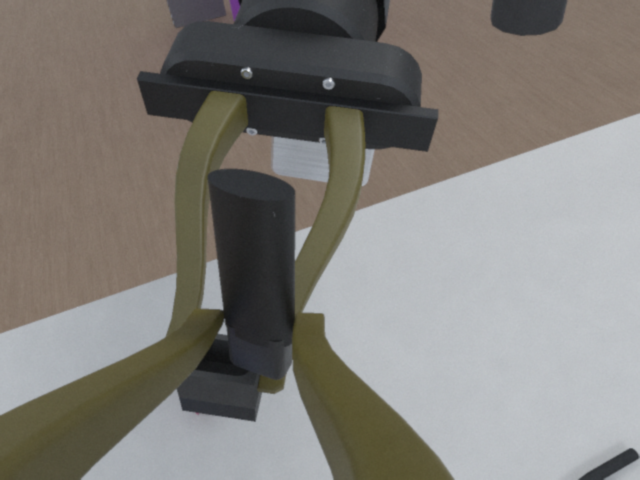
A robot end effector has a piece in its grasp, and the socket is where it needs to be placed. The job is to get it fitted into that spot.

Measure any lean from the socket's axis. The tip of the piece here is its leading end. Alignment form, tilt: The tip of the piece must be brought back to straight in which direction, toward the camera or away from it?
The tip must be brought back 7° away from the camera.

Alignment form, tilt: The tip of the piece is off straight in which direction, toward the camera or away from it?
The tip is off straight by 7° toward the camera.

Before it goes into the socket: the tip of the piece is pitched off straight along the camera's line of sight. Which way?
Toward the lens

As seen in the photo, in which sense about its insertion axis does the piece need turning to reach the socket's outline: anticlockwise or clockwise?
anticlockwise

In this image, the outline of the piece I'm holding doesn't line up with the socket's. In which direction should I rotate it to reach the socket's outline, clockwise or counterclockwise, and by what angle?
Counterclockwise, 15°.

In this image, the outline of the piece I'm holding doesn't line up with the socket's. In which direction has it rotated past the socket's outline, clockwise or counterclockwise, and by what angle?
Clockwise, 15°.

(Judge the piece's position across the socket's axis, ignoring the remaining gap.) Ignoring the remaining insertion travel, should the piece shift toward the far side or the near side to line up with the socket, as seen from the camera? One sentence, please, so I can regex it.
It should shift toward the far side.

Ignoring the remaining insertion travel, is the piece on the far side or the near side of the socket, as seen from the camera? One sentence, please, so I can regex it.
It is on the near side.

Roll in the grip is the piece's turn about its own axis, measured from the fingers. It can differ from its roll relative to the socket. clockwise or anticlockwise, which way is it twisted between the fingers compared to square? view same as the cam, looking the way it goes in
clockwise

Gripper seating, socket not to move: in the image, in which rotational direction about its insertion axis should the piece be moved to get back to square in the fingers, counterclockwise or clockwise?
Counterclockwise

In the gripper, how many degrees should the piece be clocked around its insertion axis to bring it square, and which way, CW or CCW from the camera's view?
21° CCW

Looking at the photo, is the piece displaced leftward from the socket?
No

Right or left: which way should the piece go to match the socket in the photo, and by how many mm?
Left, 12 mm
